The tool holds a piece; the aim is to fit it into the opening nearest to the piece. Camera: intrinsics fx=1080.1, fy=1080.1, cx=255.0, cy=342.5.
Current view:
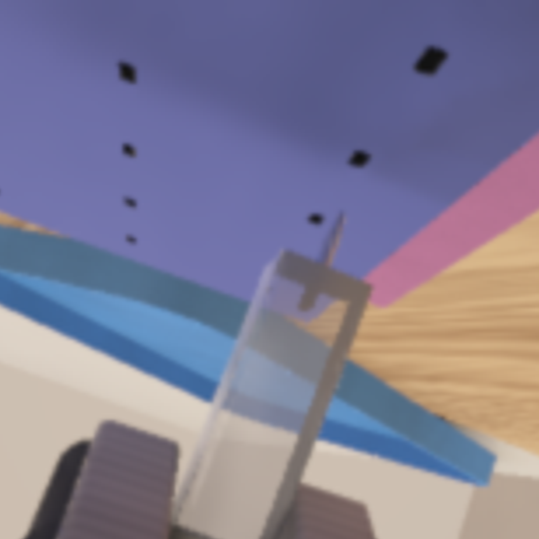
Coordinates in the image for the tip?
(341, 213)

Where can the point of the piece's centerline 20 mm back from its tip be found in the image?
(264, 414)

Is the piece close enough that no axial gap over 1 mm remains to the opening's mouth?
No

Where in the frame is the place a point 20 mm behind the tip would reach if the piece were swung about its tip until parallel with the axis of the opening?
(272, 417)

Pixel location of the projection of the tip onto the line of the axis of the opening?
(339, 217)

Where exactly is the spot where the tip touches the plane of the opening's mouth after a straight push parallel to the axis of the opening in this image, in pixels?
(362, 154)

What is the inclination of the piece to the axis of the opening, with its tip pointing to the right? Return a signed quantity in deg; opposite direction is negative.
2

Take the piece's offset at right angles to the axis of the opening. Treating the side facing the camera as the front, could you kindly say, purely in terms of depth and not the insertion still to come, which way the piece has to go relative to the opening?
Toward the back

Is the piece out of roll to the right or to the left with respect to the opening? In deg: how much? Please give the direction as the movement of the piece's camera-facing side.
Hard to tell from this view: probably between 24° left and 11° right. I'd look again from closer, or from another side.

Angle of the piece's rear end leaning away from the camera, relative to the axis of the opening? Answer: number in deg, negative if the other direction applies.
0

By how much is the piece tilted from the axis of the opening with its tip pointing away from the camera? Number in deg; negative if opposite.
0

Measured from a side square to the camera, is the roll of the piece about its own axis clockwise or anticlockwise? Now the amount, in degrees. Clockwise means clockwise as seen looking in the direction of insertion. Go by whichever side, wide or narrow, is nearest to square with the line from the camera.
Can't tell exactly from this view: somewhere between 12° clockwise and 23° anticlockwise. A closer look or another angle would help.
